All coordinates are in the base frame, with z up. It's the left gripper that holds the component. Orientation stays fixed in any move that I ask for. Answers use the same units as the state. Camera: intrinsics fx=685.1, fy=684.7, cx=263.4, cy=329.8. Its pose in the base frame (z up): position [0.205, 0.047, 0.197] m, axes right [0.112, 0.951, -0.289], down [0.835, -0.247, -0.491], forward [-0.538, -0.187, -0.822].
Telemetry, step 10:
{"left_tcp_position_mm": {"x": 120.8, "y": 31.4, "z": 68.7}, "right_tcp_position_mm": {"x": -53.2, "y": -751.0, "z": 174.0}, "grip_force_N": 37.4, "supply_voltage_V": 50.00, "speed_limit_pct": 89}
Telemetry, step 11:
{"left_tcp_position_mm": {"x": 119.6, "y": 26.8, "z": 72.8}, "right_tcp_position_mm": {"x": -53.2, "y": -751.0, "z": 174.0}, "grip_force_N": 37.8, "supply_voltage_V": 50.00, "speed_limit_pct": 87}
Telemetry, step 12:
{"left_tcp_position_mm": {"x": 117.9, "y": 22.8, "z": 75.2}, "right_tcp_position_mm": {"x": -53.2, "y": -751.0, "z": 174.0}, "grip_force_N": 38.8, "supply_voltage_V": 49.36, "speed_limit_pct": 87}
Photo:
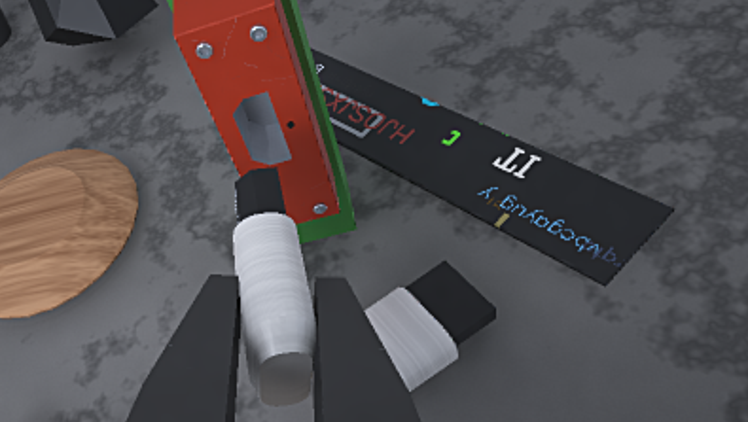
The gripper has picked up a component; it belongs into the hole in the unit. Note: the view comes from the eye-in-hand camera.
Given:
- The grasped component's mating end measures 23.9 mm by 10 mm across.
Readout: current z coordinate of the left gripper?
75.2 mm
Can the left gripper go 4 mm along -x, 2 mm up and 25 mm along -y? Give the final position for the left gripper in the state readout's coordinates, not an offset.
{"x": 113.9, "y": -2.2, "z": 77.2}
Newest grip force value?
38.8 N
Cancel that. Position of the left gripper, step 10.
{"x": 120.8, "y": 31.4, "z": 68.7}
